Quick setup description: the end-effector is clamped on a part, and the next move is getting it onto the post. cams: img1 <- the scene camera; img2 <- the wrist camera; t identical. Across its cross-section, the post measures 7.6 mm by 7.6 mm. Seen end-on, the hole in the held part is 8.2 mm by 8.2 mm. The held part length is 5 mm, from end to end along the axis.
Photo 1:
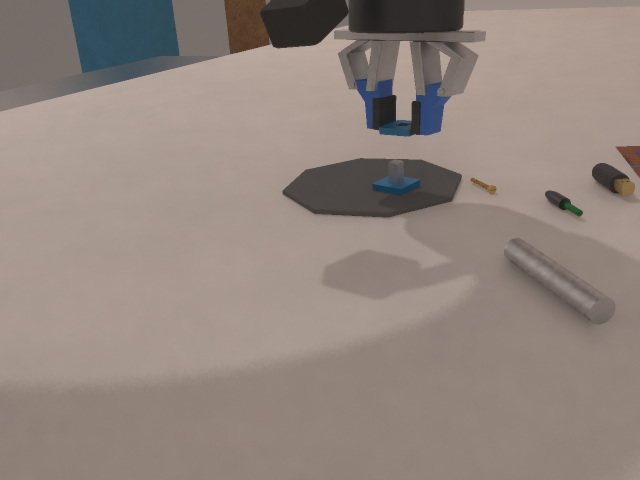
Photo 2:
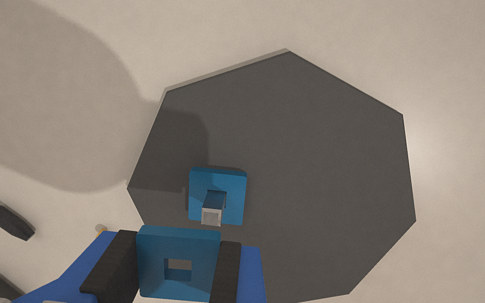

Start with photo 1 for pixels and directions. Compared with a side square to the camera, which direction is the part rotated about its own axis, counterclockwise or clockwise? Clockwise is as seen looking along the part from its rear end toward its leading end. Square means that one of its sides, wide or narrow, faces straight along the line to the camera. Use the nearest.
Clockwise
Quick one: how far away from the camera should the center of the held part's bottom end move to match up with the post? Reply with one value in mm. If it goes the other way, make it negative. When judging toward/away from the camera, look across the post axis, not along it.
1.9
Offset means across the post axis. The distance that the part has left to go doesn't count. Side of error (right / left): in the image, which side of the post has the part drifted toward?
Right
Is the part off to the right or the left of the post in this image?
The right
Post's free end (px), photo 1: (395, 160)
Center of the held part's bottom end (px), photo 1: (403, 131)
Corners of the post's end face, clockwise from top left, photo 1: (390, 161), (394, 159), (401, 160), (396, 162)
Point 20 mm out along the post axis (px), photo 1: (395, 132)
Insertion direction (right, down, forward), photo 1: [0.07, 0.92, 0.39]
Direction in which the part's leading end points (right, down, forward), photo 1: [0.10, 0.93, 0.37]
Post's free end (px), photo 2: (210, 218)
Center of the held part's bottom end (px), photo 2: (181, 259)
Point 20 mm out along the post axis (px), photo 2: (200, 255)
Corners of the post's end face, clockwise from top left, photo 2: (203, 211), (218, 213), (217, 225), (203, 224)
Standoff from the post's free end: 20.7 mm
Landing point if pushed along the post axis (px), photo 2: (195, 220)
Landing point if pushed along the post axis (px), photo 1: (404, 161)
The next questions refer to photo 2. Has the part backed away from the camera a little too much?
Yes
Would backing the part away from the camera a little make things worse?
Yes
